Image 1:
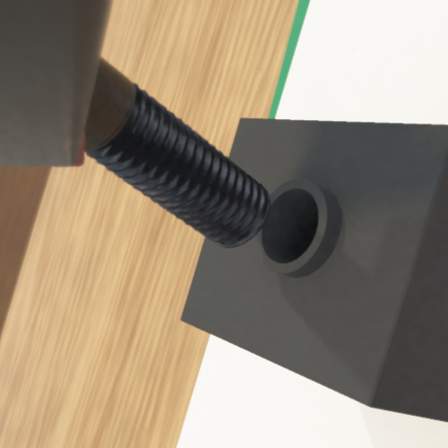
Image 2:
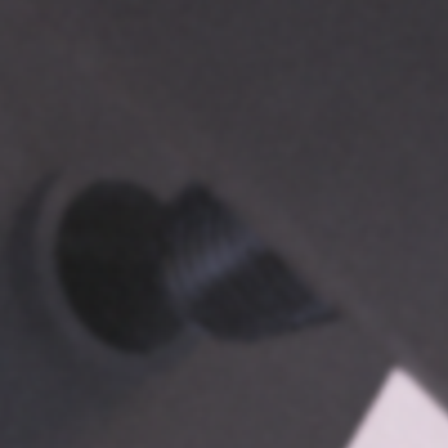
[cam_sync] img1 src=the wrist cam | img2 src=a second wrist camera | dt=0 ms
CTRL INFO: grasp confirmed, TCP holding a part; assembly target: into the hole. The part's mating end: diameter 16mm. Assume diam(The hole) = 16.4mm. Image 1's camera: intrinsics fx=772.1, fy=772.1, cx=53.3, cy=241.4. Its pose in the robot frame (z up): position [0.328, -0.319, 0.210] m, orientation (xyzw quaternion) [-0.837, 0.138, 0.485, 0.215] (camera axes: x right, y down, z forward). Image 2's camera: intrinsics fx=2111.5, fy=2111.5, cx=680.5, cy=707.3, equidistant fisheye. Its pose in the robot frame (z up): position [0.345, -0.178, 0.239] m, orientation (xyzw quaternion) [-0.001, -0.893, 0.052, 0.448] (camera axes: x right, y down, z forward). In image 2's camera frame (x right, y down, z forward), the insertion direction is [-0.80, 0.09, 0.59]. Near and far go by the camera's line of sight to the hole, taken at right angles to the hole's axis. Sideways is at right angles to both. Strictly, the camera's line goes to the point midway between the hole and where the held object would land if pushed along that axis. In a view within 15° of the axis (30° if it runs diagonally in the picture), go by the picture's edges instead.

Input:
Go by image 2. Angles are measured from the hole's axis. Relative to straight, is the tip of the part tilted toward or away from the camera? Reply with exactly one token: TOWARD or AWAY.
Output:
AWAY
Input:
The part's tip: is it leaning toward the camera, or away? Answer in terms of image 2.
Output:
away
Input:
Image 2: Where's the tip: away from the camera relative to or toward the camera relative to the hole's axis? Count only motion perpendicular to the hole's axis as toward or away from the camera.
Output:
Away
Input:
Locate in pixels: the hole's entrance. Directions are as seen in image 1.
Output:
[288, 225]
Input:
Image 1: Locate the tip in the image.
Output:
[240, 215]
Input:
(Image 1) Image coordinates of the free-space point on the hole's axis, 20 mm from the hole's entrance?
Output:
[215, 202]
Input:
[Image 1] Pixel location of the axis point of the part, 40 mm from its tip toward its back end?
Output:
[109, 118]
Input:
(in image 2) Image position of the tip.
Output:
[229, 257]
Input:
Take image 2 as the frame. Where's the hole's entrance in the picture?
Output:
[127, 265]
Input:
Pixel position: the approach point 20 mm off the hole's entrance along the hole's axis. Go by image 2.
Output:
[276, 209]
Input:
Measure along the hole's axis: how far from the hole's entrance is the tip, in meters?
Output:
0.0105 m
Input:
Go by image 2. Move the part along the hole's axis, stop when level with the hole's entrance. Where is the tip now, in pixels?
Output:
[154, 285]
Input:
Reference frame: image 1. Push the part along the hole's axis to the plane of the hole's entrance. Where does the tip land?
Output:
[277, 227]
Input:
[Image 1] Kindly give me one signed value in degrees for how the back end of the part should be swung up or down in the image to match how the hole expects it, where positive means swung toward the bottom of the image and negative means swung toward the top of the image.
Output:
+14°
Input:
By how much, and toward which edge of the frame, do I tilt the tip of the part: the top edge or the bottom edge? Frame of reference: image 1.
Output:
14° toward the top edge
